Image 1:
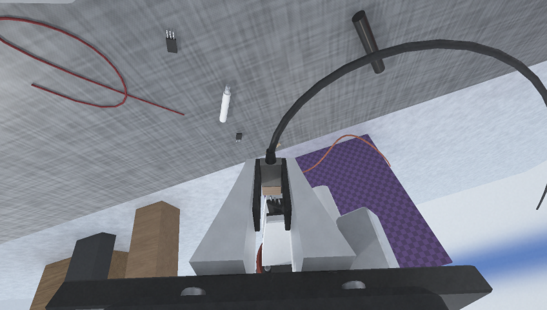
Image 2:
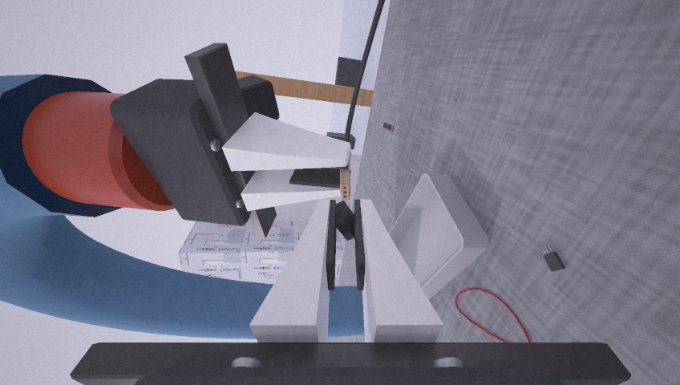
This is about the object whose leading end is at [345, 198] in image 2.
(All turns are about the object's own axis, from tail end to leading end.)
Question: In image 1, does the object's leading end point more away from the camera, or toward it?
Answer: Toward

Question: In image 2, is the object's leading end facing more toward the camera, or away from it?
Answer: Away

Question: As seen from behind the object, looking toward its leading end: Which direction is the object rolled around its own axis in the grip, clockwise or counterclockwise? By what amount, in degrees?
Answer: Counterclockwise, 30 degrees

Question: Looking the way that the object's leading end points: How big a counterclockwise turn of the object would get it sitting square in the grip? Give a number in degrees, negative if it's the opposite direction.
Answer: -30

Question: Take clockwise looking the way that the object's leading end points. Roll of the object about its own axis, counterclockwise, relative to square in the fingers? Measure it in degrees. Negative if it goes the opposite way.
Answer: 30
